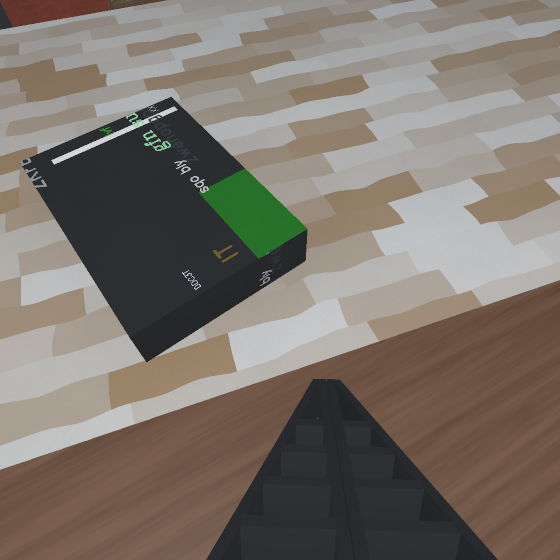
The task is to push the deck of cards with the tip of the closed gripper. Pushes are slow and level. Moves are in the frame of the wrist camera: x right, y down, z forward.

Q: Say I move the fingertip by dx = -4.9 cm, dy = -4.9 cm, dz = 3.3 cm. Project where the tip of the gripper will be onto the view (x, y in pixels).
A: (179, 233)

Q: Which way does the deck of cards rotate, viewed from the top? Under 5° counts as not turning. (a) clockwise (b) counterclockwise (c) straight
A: c
